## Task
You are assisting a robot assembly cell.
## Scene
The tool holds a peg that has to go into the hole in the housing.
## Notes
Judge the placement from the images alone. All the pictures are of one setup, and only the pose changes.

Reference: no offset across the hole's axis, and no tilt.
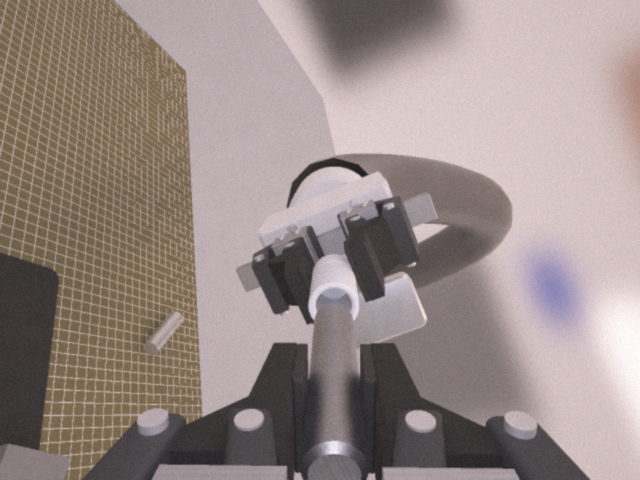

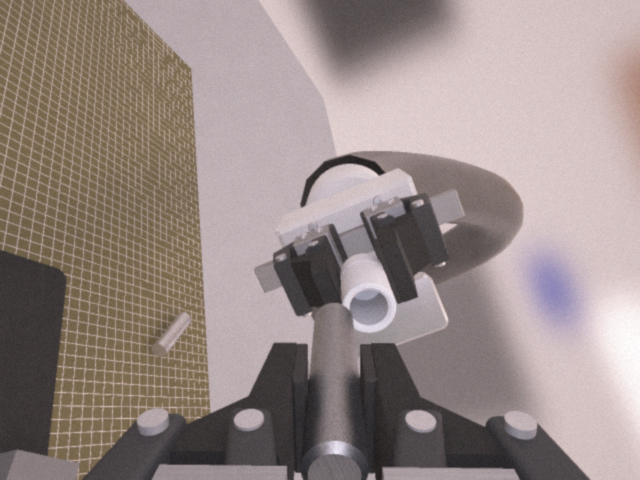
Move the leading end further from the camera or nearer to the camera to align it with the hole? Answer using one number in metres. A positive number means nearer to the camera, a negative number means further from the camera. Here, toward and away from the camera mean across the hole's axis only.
+0.0014
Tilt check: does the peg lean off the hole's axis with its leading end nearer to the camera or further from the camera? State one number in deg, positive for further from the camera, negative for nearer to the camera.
0
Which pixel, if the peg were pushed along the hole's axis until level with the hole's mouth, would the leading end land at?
(333, 316)

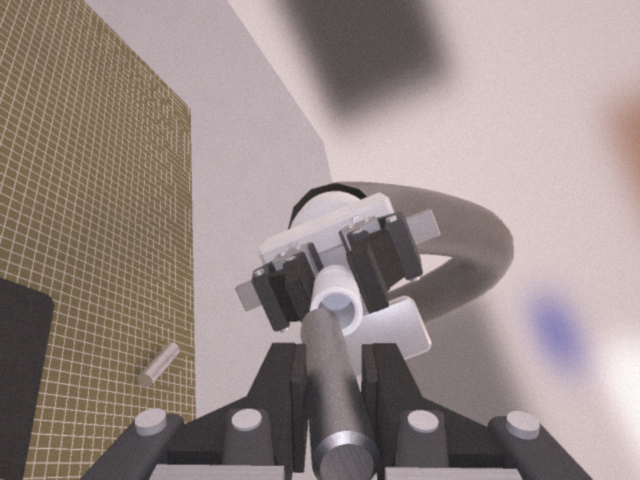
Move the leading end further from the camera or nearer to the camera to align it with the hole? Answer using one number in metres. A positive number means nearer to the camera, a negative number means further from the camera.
+0.0026
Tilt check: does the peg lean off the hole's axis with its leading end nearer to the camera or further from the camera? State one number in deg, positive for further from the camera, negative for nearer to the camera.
-2
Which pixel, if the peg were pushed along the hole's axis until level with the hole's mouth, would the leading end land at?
(320, 320)

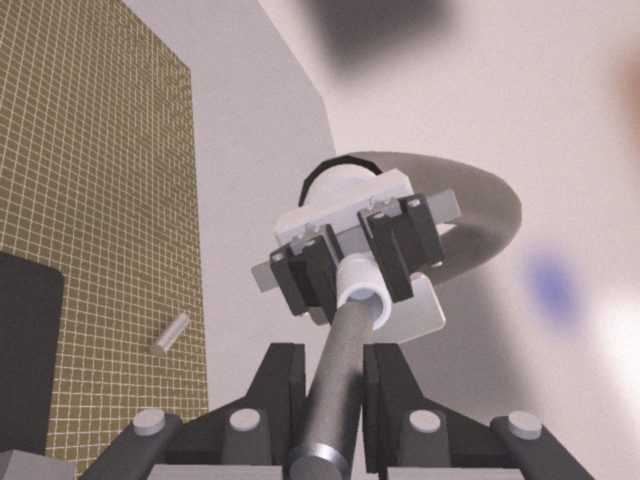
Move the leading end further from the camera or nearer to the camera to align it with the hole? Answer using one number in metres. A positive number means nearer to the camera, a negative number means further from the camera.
+0.0015
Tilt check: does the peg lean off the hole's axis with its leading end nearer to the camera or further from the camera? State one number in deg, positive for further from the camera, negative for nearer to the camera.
0
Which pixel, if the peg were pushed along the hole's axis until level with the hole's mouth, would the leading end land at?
(354, 314)

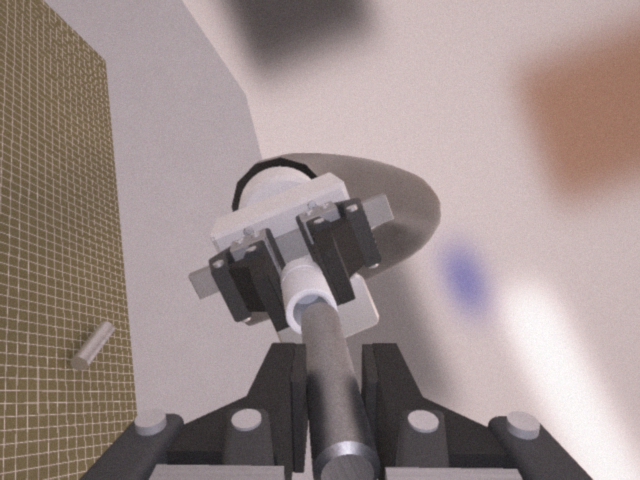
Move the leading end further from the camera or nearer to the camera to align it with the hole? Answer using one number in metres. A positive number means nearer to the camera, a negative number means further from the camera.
-0.0003
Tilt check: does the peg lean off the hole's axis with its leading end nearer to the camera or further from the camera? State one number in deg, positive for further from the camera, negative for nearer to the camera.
+1
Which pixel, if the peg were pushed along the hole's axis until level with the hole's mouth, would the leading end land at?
(317, 310)

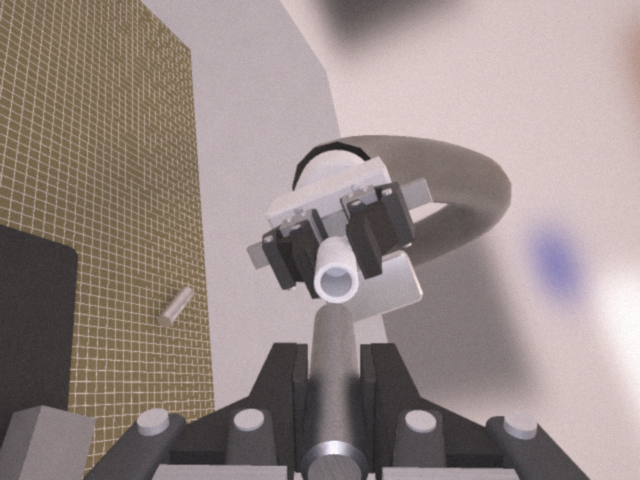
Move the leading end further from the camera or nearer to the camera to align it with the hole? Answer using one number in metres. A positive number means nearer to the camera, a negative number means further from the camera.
-0.0014
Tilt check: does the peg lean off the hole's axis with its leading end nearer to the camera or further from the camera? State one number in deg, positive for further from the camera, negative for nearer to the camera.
+3
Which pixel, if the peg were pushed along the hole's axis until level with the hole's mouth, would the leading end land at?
(334, 280)

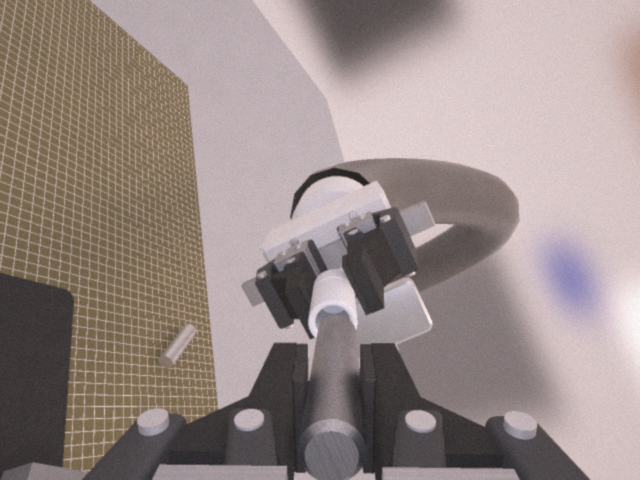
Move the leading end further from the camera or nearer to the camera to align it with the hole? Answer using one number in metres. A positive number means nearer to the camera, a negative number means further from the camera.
-0.0030
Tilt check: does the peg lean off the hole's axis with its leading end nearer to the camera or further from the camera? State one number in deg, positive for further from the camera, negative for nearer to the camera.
+7
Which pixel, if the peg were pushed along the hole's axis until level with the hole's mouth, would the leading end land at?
(337, 315)
